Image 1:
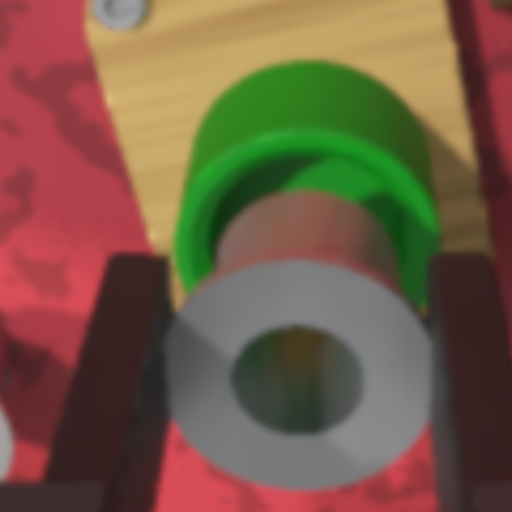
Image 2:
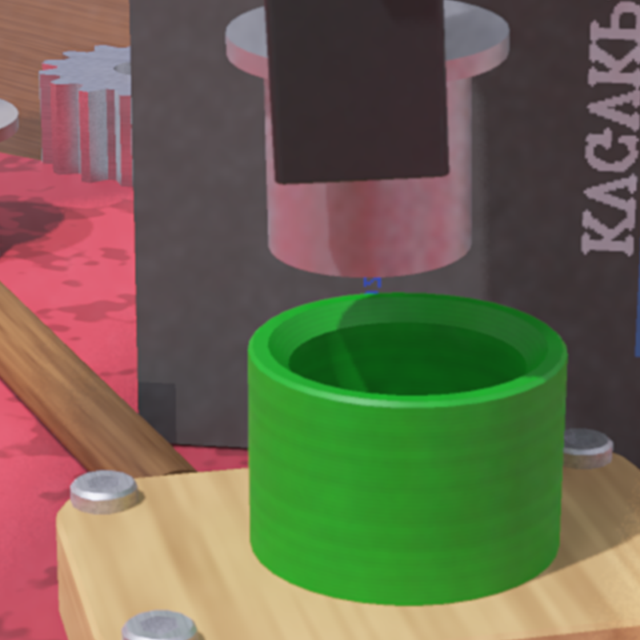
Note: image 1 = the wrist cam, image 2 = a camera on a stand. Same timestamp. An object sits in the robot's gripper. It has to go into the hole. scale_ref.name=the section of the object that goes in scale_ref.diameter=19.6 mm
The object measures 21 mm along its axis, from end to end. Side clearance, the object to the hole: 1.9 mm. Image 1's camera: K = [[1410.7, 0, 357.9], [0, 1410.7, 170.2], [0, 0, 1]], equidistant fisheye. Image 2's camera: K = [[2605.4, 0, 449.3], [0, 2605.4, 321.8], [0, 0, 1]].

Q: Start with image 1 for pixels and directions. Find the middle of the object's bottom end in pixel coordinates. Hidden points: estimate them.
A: (306, 271)

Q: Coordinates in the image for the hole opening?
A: (307, 253)

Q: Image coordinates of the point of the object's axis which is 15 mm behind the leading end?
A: (300, 346)

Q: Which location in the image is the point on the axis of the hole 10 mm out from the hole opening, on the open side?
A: (305, 299)

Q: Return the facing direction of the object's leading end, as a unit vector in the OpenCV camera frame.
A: [0.01, -0.43, 0.90]

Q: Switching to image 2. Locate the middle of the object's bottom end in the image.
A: (370, 242)

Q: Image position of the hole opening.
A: (408, 344)

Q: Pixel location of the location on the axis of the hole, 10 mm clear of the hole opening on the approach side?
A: (409, 247)

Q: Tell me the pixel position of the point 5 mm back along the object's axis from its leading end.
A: (369, 192)

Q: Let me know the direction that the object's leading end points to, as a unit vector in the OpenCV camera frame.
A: [0.00, 0.93, 0.37]

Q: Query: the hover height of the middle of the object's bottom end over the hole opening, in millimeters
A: 10.5 mm

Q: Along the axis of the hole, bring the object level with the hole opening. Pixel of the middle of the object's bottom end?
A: (369, 343)

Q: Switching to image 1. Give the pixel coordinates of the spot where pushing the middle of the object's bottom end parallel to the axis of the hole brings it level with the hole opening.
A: (308, 224)

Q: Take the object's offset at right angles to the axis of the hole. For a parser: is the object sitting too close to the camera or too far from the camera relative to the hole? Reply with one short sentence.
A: It is too close to the camera.

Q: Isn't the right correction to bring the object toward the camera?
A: No

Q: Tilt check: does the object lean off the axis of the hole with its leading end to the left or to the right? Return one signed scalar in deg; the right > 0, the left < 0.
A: 1

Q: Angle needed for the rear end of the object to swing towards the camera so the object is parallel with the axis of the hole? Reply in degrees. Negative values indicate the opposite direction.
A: -1
